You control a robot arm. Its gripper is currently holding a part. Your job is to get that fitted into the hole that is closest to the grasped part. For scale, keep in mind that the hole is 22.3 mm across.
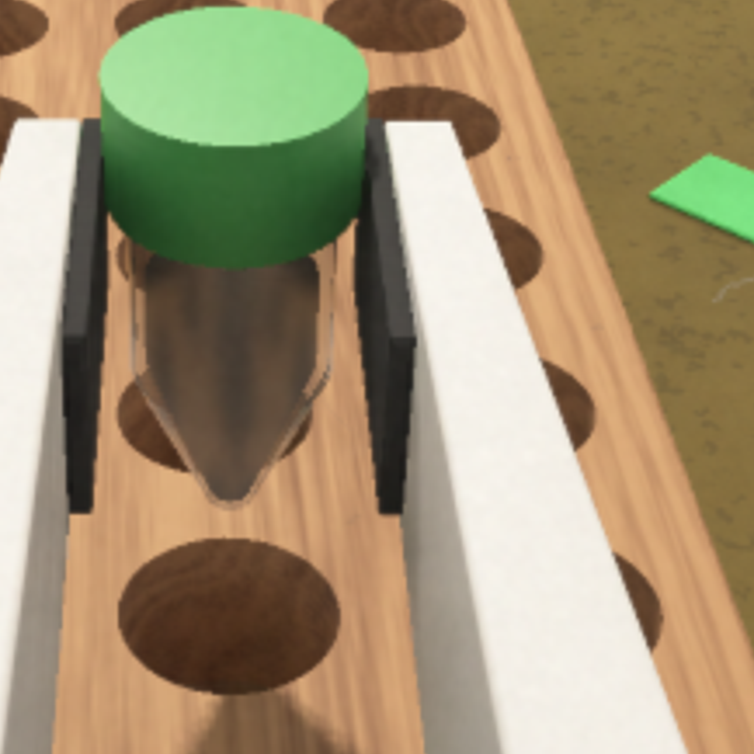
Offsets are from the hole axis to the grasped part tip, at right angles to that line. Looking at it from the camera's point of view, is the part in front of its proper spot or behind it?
behind
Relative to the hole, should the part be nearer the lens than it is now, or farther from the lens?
Nearer
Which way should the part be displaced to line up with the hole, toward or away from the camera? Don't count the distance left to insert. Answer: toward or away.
toward
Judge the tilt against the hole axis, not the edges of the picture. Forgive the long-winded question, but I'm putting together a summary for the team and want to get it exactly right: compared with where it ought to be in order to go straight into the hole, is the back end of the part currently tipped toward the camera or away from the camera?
Toward
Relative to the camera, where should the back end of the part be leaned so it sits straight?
Away from the camera
